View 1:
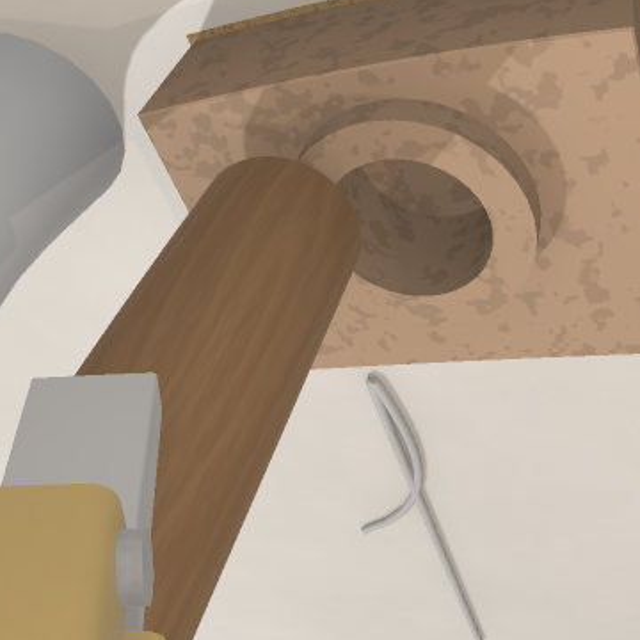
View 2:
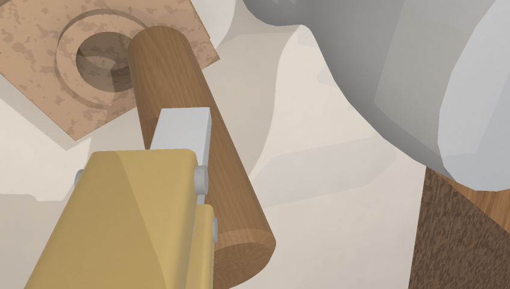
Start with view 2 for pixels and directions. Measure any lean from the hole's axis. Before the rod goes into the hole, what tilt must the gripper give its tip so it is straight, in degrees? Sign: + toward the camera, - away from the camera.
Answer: -6°

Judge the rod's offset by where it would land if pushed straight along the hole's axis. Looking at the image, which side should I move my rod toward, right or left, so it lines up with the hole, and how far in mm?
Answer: Left, 18 mm

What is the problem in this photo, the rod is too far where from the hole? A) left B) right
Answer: B

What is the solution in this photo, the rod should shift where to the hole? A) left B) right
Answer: A

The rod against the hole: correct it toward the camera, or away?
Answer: away
